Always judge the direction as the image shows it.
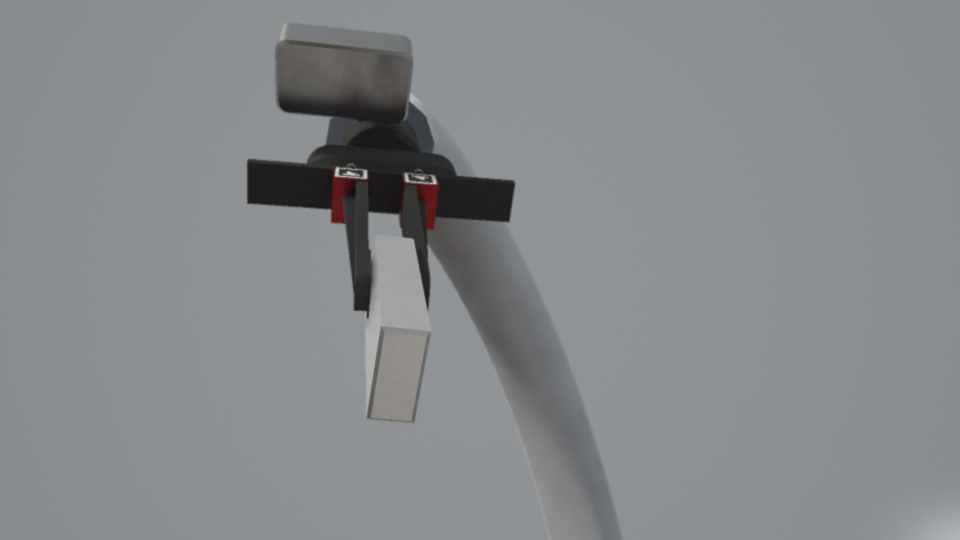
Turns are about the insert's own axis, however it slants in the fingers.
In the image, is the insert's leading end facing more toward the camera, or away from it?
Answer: toward
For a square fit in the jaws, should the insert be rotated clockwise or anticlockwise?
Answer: anticlockwise
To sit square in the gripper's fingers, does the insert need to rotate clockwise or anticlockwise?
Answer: anticlockwise
